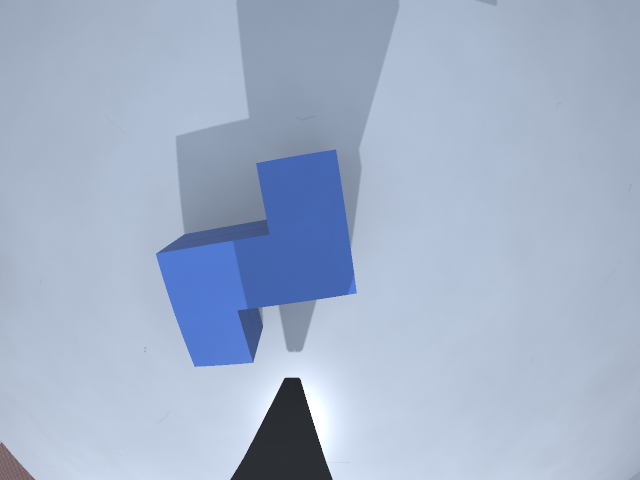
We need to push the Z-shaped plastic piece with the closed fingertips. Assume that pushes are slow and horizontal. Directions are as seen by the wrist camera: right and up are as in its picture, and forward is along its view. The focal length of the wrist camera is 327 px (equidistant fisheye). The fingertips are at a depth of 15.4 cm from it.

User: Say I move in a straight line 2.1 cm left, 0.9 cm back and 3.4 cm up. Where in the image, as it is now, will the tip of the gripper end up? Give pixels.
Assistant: (244, 321)

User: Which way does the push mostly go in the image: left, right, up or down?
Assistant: up

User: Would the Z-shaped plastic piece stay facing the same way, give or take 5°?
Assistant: No.

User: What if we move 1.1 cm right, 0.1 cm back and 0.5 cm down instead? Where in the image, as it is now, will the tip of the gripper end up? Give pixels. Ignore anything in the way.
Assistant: (313, 391)

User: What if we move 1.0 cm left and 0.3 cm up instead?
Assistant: (272, 374)
